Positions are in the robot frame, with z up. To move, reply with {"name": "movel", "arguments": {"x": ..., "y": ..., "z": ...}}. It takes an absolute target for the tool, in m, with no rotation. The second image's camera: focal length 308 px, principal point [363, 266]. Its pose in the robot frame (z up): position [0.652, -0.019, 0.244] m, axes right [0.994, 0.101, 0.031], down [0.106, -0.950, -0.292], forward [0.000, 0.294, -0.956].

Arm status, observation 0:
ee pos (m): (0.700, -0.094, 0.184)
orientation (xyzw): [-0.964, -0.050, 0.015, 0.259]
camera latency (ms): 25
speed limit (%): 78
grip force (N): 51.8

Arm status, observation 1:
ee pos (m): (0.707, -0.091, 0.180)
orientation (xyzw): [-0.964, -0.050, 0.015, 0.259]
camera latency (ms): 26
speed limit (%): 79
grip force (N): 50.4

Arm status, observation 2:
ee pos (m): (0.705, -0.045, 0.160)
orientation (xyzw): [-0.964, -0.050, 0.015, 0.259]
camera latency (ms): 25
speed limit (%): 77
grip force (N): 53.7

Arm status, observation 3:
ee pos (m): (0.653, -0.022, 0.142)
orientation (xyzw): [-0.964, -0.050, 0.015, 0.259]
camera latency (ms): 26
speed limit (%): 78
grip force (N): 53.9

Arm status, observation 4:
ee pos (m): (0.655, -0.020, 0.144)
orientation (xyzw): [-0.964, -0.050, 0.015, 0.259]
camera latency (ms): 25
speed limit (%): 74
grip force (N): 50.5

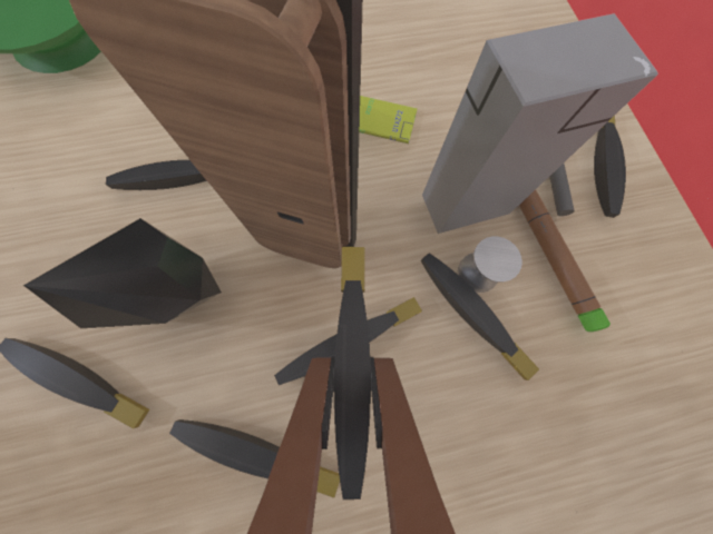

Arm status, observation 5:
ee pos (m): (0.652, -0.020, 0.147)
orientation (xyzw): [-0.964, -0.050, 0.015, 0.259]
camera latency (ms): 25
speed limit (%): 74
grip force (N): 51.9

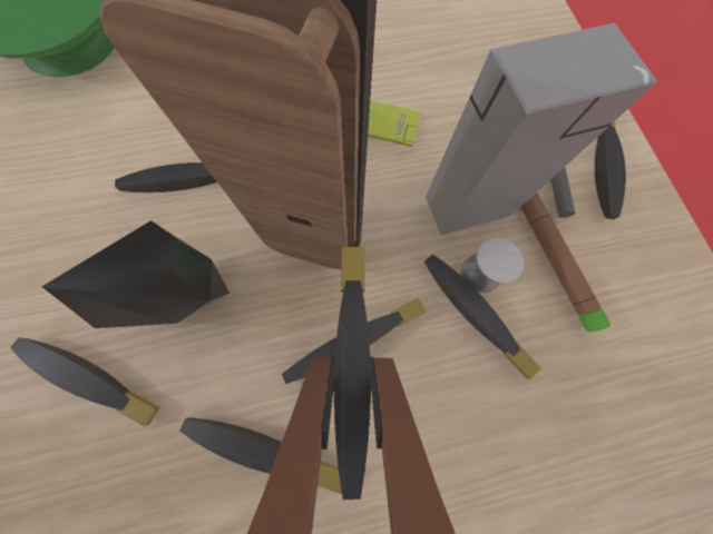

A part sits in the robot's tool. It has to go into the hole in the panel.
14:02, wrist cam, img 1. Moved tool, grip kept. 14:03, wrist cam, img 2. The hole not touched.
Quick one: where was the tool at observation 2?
(0.705, -0.045, 0.160)

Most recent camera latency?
25 ms

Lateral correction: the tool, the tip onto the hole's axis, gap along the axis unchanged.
{"name": "movel", "arguments": {"x": 0.633, "y": -0.016, "z": 0.150}}
